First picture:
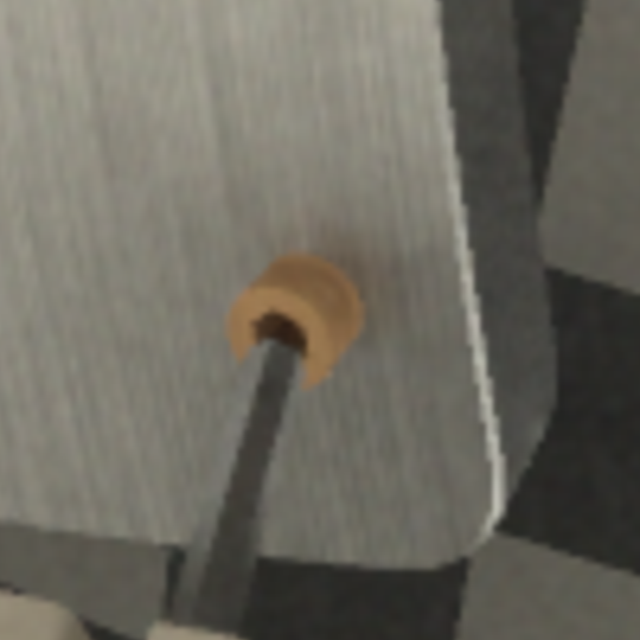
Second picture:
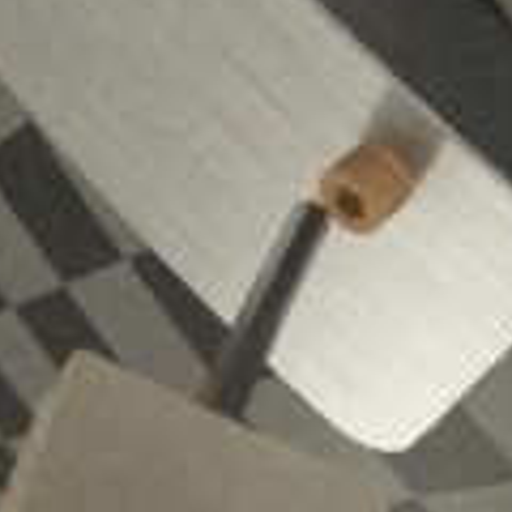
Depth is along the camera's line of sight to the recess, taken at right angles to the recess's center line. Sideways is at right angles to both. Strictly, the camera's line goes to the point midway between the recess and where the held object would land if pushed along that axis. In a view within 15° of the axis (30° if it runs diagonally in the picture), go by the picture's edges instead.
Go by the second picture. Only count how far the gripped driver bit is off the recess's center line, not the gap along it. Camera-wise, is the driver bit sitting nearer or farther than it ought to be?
nearer

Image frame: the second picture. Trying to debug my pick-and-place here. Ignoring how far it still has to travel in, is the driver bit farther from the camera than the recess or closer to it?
Closer

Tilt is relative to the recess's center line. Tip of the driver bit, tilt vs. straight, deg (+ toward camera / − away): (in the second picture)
-8°

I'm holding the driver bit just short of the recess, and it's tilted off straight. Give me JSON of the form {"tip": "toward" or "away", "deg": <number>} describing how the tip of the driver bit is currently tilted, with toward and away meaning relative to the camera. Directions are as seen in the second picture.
{"tip": "away", "deg": 8}

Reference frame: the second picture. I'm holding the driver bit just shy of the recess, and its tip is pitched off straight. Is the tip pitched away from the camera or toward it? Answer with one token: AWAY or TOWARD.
AWAY

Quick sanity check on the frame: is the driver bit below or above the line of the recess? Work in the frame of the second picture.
Above

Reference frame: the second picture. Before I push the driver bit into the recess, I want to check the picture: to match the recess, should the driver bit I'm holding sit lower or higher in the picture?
lower

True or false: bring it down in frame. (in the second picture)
True

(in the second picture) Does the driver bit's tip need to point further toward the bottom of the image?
Yes

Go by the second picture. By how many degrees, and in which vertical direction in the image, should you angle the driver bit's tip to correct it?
17° down
